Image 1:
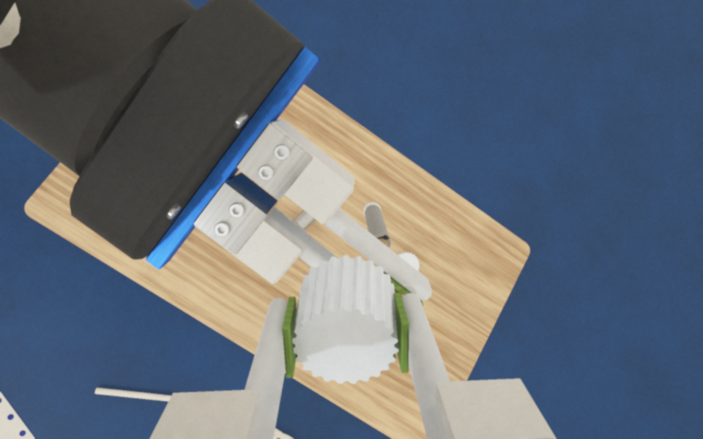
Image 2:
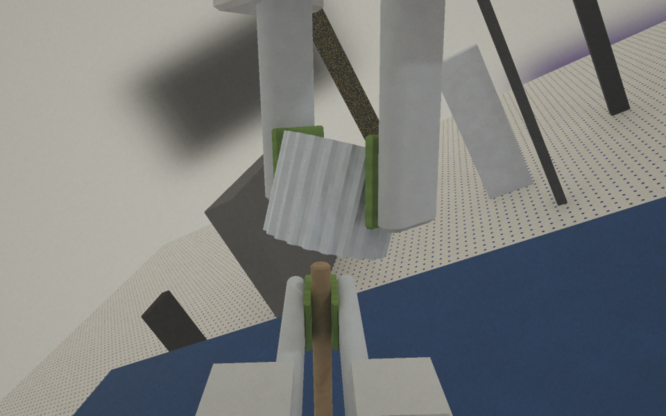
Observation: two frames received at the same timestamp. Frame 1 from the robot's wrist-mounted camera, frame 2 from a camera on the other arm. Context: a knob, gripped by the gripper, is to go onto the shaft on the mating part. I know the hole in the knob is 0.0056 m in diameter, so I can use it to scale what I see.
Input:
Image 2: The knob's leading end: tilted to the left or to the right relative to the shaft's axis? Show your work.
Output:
Leading end at (325, 240)
20 mm back along its center line: (346, 149)
If it were straight, that would be at (323, 147)
The difference has a component of 23.1 px to the right
At about 4.83 px/mm, that's 23.1 / 4.83 = 4.8 mm
Its tail end leans asin(4.8 / 20) = 14° that way, so its leading end points to the left
Answer: Left
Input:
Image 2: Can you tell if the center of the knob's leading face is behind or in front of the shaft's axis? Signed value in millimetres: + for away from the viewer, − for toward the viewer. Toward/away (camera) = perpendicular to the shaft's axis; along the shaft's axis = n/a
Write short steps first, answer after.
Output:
Image 2: leading end at (325, 240), shaft at (320, 264)
Image 1: leading end at (347, 292), shaft at (397, 308)
Let g be the gap along the axis, d the offset away from image 2's camera, and s the offset to the right in image 2
s ≈ 1.2 mm
In image 2 it looks 5.0 mm out along the axis: 0.93 g + 0.36 d = 5.0
In image 1 it looks -12.7 mm across the axis (right is positive): 0.58 d - 0.81 s = -12.7
Solving: g = 13.2 mm, d = -20.2 mm
Answer: -20.2
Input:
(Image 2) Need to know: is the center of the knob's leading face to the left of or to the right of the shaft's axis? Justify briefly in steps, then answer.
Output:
Leading end at (325, 240), shaft at (320, 264)
Gap along the axis ≈ 13.0 mm
Pushed straight on, it lands at (326, 296)
Its miss has a component of 4.9 px to the right
Scale that way ≈ 4.12 px/mm
Offset = 4.9 / 4.12 = 1.2 mm
Answer: Right
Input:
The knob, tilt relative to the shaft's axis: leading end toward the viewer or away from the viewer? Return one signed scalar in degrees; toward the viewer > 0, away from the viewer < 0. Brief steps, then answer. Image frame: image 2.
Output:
If it were straight, the knob would be seen about 72° from end-on
It's seen about 80° from end-on
Its tail end leans 80 - 72 = 8° away from the viewer, so its leading end points toward the viewer
Answer: 8
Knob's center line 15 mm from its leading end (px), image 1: (345, 331)
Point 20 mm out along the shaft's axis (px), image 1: (406, 341)
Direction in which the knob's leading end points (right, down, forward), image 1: [0.03, -0.53, 0.85]
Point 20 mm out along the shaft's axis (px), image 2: (319, 190)
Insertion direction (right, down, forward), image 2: [0.01, 0.97, 0.24]
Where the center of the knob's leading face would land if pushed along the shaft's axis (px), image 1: (346, 274)
